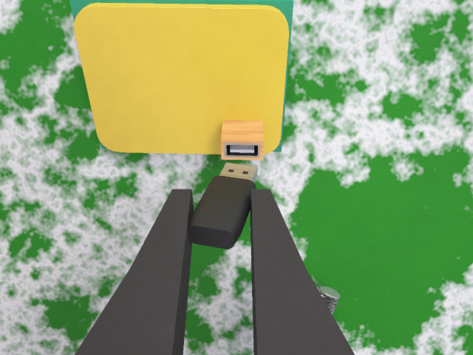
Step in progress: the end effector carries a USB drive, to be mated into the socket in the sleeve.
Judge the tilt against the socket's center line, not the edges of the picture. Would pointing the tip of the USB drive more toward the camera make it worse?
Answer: No
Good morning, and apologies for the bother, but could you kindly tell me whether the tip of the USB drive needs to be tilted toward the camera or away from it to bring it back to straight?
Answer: Toward
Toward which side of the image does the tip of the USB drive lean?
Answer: Right
